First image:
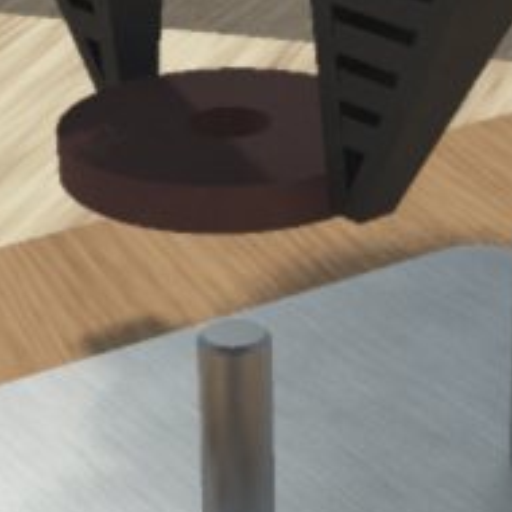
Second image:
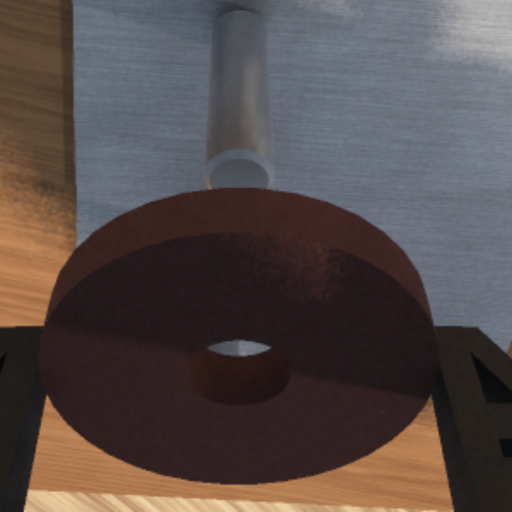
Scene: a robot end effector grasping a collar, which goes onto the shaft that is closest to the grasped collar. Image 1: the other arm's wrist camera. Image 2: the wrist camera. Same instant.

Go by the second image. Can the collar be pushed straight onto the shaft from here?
Yes. It's lined up and straight, so guide it straight on.
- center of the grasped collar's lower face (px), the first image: (229, 167)
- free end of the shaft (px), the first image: (234, 332)
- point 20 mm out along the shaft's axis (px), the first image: (229, 181)
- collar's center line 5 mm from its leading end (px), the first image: (228, 128)
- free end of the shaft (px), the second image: (239, 180)
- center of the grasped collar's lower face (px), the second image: (238, 324)
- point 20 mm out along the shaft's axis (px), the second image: (238, 311)
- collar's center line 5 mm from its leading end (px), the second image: (238, 367)
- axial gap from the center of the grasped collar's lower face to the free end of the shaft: 22 mm
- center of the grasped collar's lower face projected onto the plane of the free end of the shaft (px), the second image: (239, 180)
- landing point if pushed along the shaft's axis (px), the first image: (233, 332)
